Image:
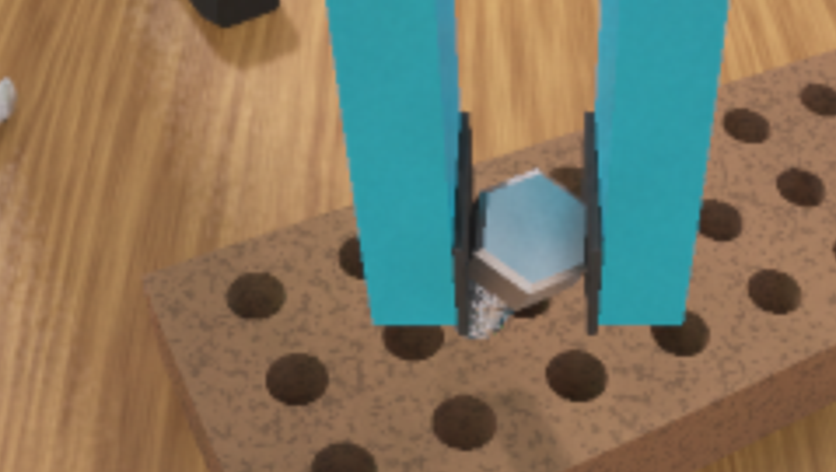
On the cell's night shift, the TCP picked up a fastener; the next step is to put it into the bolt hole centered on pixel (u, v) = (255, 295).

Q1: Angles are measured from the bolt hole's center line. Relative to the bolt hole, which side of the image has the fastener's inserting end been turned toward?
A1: Left
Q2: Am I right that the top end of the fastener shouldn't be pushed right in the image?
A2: Yes
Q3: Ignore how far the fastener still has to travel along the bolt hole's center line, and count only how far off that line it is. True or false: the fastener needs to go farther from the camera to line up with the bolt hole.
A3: True
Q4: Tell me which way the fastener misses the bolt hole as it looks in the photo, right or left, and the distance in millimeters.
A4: Right, 30.8 millimeters
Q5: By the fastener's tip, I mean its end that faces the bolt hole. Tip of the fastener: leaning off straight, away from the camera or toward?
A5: Away
